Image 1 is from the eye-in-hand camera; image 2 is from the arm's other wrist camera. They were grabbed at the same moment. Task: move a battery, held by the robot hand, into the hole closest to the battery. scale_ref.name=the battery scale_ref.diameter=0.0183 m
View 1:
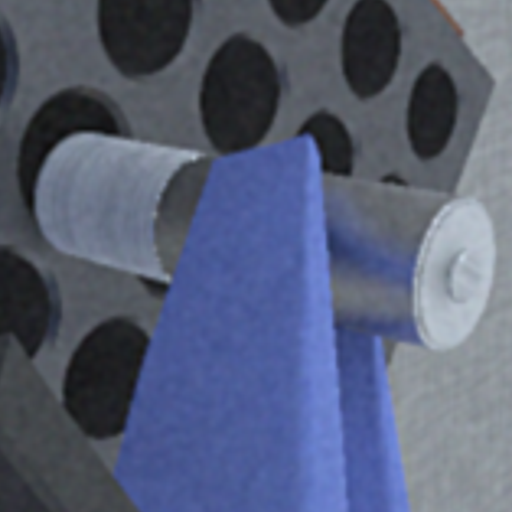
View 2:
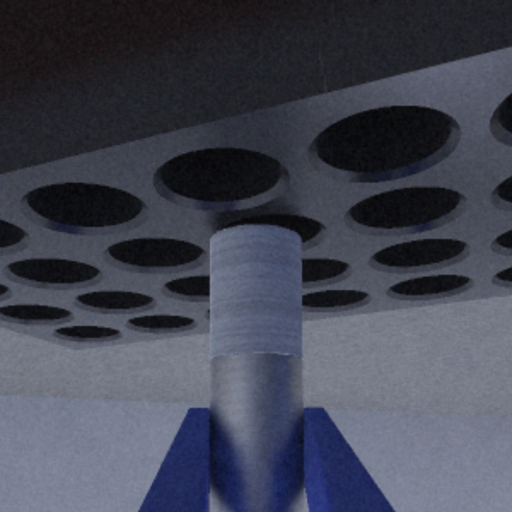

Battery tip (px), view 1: (81, 193)
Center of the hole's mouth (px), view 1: (77, 161)
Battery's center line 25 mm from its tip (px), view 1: (203, 221)
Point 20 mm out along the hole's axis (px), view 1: (167, 179)
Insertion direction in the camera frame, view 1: [-0.77, -0.05, 0.63]
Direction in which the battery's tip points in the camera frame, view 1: [-0.80, -0.06, 0.60]
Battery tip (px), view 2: (255, 239)
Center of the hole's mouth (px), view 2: (271, 237)
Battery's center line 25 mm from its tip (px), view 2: (256, 363)
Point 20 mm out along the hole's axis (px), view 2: (275, 332)
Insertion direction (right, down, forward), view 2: [-0.03, -0.99, 0.12]
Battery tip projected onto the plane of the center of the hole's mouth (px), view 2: (255, 231)
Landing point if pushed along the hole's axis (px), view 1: (74, 192)

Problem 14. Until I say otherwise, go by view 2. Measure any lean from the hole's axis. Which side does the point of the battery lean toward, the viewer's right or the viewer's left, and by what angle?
The viewer's right, 2°

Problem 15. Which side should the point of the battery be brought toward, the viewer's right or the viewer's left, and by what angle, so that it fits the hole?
The viewer's left, 2°

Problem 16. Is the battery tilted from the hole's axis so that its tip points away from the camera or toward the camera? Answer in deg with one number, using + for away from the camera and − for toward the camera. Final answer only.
-2

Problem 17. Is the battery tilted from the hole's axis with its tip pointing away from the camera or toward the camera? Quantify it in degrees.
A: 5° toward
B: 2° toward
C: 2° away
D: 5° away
B

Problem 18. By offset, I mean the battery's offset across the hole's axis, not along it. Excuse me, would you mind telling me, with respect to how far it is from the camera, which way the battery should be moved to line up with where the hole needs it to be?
Farther from the camera

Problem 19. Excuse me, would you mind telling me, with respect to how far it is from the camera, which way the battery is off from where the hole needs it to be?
Too near the camera

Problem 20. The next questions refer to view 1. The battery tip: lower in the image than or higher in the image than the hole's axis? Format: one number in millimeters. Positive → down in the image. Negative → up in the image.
5

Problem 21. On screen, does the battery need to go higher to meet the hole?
Yes
